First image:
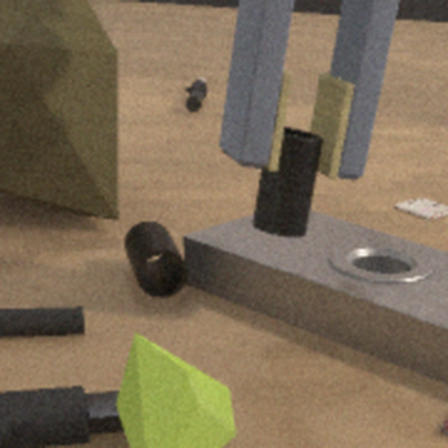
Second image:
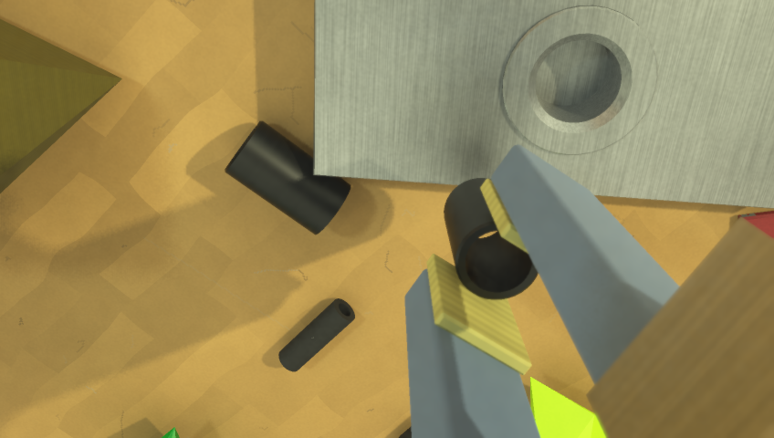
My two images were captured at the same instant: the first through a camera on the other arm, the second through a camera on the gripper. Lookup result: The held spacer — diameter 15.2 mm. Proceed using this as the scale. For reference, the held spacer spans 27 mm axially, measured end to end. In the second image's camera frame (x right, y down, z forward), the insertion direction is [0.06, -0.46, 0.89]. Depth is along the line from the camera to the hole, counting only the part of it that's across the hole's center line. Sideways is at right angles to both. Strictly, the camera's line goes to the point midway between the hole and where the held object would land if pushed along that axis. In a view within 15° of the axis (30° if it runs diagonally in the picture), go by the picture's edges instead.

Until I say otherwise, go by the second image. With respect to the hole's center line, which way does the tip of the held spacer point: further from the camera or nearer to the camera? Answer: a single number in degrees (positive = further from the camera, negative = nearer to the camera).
6.1

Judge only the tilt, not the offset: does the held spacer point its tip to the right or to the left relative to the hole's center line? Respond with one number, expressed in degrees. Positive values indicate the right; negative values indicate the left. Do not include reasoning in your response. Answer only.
-6.0

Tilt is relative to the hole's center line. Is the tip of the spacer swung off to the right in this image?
No.

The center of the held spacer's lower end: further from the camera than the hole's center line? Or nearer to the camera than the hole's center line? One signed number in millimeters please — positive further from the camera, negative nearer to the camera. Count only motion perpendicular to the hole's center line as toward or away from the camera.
15.4
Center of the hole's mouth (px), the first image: (381, 260)
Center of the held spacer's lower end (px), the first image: (279, 229)
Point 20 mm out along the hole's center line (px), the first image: (388, 194)
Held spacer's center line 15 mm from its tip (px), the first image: (288, 176)
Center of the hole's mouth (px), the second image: (579, 85)
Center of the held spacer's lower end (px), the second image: (479, 212)
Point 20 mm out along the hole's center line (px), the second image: (600, 116)
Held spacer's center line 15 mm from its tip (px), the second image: (489, 237)
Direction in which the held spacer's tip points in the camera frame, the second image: [0.00, -0.34, 0.94]
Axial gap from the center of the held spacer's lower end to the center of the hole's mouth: 10.5 mm
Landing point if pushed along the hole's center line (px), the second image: (476, 191)
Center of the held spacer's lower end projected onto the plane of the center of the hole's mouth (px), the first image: (277, 264)
